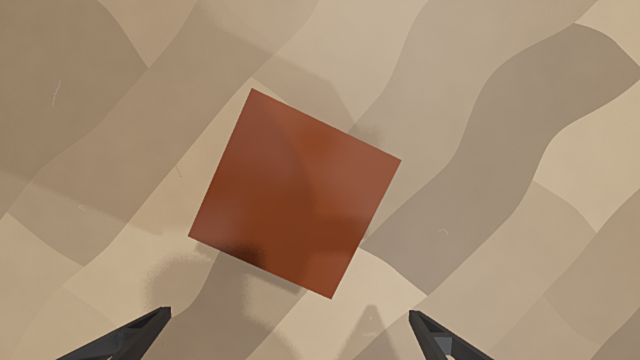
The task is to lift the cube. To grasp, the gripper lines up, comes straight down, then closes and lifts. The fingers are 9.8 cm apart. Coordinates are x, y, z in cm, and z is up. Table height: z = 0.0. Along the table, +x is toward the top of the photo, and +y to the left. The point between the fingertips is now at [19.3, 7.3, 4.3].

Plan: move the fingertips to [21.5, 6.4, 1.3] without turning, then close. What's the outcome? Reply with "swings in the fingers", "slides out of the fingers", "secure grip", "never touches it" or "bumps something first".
slides out of the fingers
